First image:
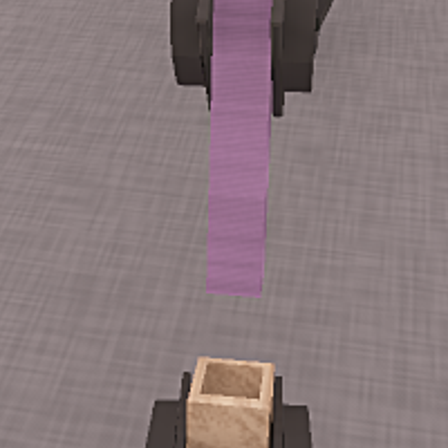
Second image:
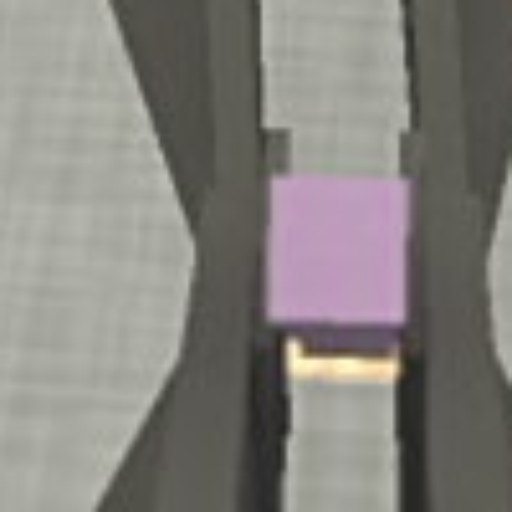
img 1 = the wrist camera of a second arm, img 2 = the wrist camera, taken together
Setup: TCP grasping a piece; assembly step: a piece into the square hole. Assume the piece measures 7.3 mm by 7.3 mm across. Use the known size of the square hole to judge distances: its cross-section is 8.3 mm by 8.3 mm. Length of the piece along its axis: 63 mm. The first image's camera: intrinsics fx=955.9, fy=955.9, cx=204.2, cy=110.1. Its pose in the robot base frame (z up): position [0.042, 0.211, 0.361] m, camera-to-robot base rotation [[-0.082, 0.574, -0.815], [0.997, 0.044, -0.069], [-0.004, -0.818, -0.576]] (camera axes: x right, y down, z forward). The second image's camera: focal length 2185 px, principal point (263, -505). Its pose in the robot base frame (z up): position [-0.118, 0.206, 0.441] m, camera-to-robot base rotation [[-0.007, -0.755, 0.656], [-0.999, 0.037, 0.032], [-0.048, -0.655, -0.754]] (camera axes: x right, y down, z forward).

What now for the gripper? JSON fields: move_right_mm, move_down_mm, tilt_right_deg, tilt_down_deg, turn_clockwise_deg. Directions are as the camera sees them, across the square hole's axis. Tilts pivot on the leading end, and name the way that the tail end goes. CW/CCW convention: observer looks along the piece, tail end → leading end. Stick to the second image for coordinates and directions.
{"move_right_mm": 0.0, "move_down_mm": 0.0, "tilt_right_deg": 0, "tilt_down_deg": 0, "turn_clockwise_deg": 0}
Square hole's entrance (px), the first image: (232, 380)
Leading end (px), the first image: (236, 283)
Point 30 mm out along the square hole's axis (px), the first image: (239, 182)
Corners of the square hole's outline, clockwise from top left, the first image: (207, 361), (263, 366), (259, 399), (199, 393)
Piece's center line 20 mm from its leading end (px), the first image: (240, 145)
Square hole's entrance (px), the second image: (348, 307)
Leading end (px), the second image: (346, 300)
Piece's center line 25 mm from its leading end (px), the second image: (343, 284)
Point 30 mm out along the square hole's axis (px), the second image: (345, 291)
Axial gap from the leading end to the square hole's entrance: 15.2 mm
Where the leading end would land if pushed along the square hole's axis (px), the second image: (348, 307)
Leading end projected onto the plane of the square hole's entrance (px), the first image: (232, 380)
